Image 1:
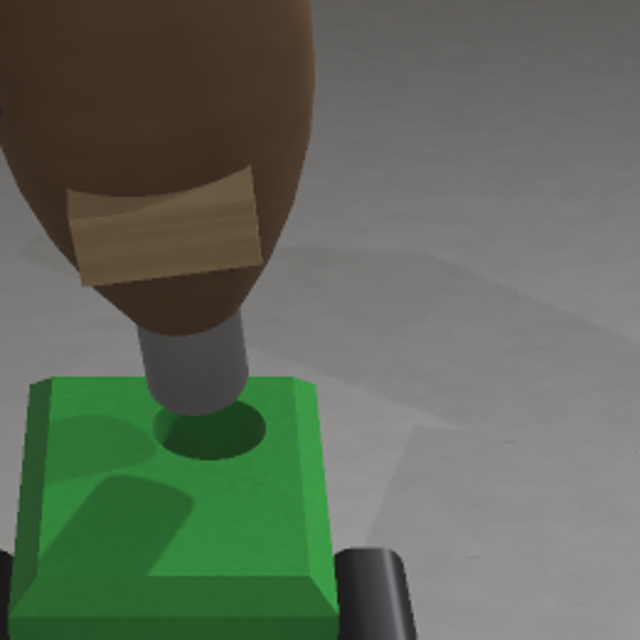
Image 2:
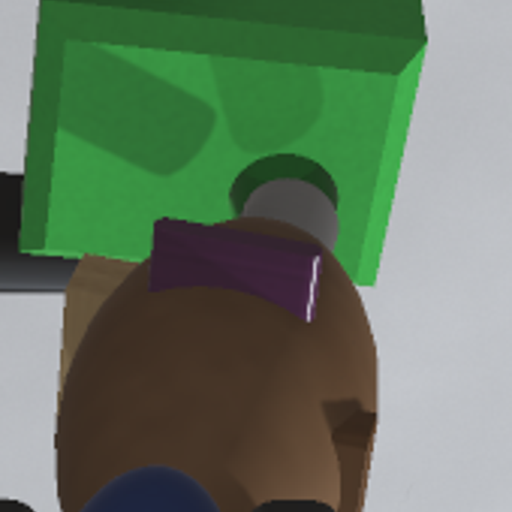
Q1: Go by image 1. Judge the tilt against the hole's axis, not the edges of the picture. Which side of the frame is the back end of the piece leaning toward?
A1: Left

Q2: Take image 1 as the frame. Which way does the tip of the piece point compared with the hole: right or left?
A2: Right

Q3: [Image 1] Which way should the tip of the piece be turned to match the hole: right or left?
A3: Left

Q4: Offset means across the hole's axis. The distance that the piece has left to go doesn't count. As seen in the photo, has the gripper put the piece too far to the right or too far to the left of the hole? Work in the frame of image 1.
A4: It has put it too far to the left.

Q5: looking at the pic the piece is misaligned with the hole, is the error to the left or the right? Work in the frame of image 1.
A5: to the left

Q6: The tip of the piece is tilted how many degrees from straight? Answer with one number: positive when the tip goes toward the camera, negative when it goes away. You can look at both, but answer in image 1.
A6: -13°

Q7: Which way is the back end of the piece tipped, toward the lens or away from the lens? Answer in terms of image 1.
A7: Toward the lens
